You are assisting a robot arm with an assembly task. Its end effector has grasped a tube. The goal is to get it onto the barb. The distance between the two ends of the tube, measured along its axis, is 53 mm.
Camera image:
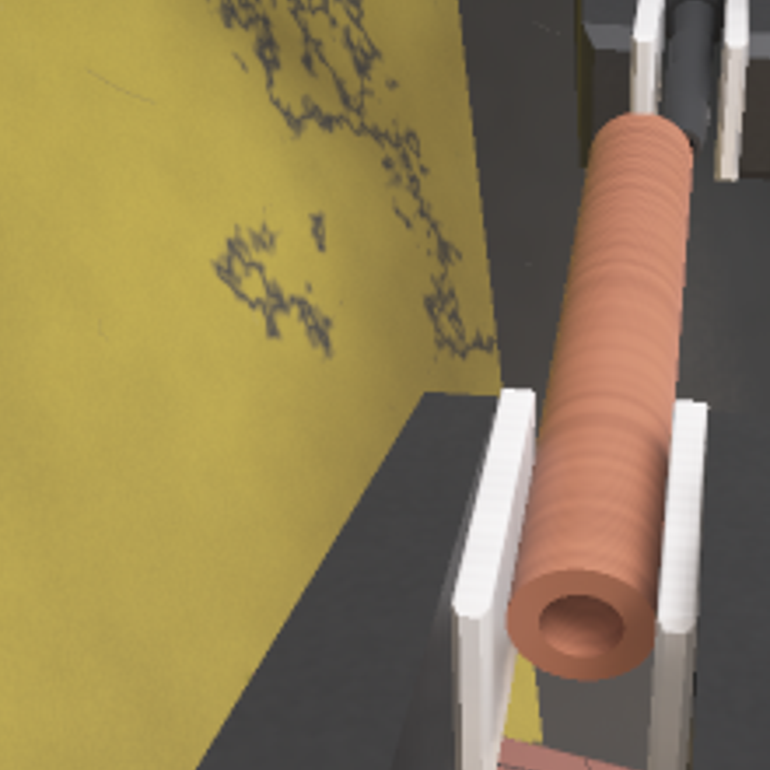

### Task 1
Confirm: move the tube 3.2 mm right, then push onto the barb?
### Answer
Not yet. Swing the tube's back end 2 degrees toward the camera, pivoting on its leading end. Then make that move, and push it straight on.
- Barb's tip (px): (681, 147)
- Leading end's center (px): (641, 157)
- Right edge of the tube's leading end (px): (692, 162)
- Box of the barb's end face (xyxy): [661, 129, 702, 166]
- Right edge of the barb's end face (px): (702, 150)
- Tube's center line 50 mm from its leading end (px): (586, 583)
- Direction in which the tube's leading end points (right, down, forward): [0.08, -0.56, 0.83]
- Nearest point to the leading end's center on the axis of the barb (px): (681, 157)
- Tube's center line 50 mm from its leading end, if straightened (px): (585, 558)
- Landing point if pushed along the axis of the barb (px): (642, 147)
